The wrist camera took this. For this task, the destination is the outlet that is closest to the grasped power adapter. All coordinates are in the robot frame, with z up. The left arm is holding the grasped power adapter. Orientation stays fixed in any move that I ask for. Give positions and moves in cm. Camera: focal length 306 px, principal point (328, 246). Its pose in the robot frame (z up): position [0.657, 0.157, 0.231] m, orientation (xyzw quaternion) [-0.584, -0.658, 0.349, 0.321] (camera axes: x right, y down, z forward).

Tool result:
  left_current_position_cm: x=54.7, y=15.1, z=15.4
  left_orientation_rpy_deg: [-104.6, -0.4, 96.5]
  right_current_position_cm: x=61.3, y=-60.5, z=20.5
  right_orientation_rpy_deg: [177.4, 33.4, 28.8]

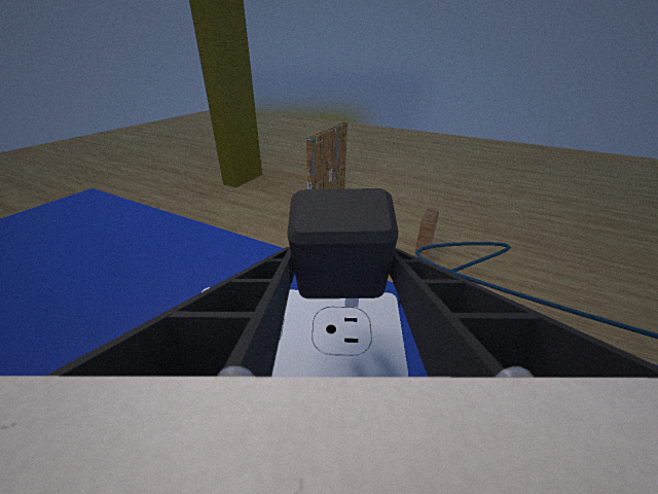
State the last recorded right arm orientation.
[177.4, 33.4, 28.8]
